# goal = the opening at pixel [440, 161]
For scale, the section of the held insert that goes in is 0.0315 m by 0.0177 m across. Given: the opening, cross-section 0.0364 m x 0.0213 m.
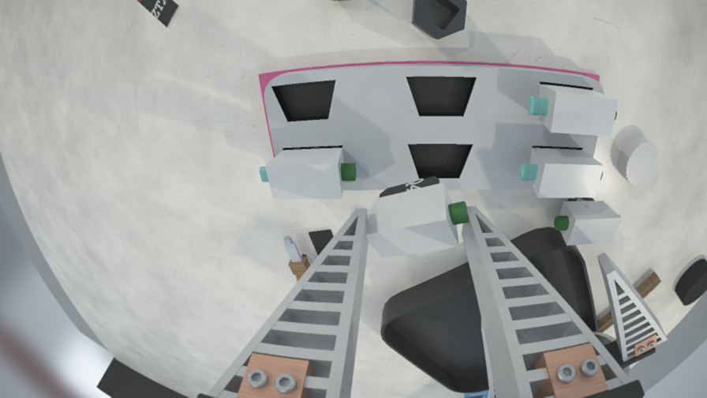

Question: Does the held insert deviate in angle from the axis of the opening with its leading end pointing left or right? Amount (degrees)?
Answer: 8 degrees right
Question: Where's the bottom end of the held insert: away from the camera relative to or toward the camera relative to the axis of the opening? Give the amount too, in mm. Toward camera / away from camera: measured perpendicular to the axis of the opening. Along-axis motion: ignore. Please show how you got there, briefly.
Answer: Leading end at (415, 191), opening at (440, 161)
Gap along the axis ≈ 19.5 mm
Pushed straight in, it lands at (414, 174)
Its miss has a component of 8.6 px away from the camera
Scale that way ≈ 1.6 px/mm
Offset = 8.6 / 1.6 = 5.4 mm
Answer: 5.4 mm away
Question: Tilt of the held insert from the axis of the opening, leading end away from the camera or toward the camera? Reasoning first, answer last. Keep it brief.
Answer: Leading end at (415, 191)
30 mm back along its center line: (411, 240)
If it were straight, that would be at (418, 227)
The difference has a component of 13.6 px away from the camera
At about 1.8 px/mm, that's 13.6 / 1.8 = 7.6 mm
Its back end leans asin(7.6 / 30) = 15° that way, so its leading end points toward the camera
Answer: Toward
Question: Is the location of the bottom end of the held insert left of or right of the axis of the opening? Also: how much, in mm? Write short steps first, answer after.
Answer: Leading end at (415, 191), opening at (440, 161)
Gap along the axis ≈ 19.5 mm
Pushed straight in, it lands at (414, 174)
Its miss has a component of 27.1 px left
Scale that way ≈ 1.77 px/mm
Offset = 27.1 / 1.77 = 15.3 mm
Answer: 15.3 mm left
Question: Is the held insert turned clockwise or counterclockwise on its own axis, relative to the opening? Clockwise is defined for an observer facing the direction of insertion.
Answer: Counterclockwise
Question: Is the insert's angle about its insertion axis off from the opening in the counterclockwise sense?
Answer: Yes.
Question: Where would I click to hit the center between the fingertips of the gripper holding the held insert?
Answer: (416, 221)
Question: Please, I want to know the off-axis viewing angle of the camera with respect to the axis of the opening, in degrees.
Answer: 26
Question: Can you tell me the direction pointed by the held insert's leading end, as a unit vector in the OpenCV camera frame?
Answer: [0.18, -0.72, 0.67]
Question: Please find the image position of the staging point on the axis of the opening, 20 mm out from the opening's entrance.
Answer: (444, 178)
